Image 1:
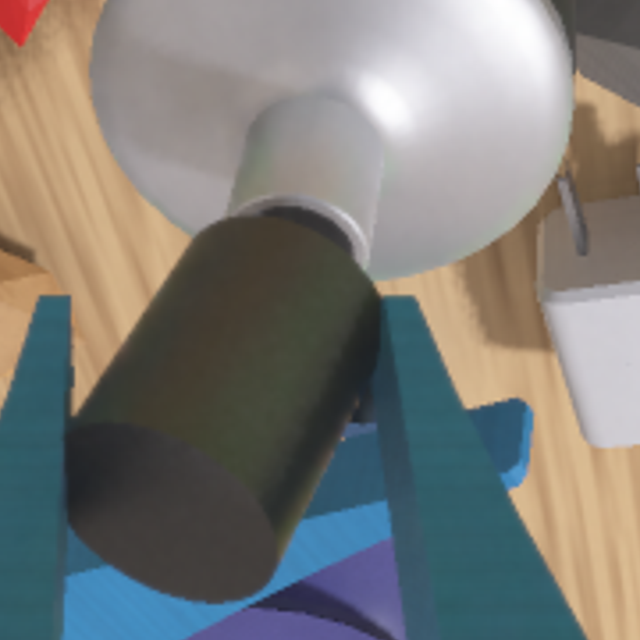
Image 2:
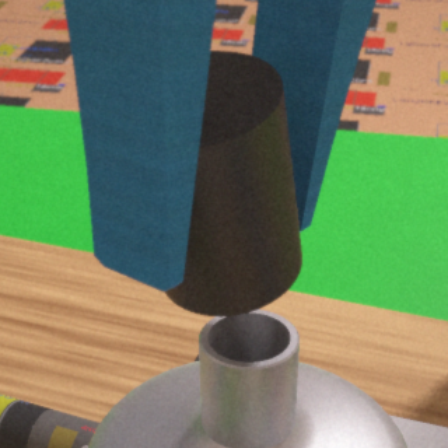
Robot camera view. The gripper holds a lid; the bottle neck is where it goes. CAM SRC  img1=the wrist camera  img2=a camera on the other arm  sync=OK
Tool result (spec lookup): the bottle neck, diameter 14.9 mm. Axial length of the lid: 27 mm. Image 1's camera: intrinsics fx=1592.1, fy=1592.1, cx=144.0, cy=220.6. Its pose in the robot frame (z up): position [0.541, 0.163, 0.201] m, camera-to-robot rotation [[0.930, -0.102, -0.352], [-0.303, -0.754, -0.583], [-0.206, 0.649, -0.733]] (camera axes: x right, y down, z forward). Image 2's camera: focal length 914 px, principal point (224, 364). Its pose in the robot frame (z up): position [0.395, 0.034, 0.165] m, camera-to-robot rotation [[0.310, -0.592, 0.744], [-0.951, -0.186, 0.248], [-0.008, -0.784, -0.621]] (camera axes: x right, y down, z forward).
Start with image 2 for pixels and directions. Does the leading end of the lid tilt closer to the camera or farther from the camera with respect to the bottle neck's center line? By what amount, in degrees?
farther, 10°
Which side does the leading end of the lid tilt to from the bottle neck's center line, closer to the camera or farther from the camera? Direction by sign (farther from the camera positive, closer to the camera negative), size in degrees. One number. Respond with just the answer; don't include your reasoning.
10
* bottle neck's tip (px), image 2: (249, 336)
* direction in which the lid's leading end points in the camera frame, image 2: [0.15, 0.65, 0.74]
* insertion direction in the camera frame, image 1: [0.21, -0.65, 0.73]
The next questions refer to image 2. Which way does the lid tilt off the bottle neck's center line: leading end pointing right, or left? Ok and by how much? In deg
right, 8°
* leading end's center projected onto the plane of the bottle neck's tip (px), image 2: (230, 327)
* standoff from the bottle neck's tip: 10.8 mm
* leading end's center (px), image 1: (282, 302)
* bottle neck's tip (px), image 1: (293, 252)
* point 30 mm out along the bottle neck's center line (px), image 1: (244, 486)
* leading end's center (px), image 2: (230, 265)
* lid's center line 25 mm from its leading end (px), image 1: (171, 494)
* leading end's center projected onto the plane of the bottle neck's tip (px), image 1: (298, 226)
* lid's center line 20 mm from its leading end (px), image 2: (207, 148)
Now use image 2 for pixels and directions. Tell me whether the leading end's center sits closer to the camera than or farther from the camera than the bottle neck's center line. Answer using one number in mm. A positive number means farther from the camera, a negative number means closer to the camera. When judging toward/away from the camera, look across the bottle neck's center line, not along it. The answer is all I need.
2.3
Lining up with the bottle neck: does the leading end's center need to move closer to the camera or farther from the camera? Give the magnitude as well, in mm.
closer, 2.3 mm
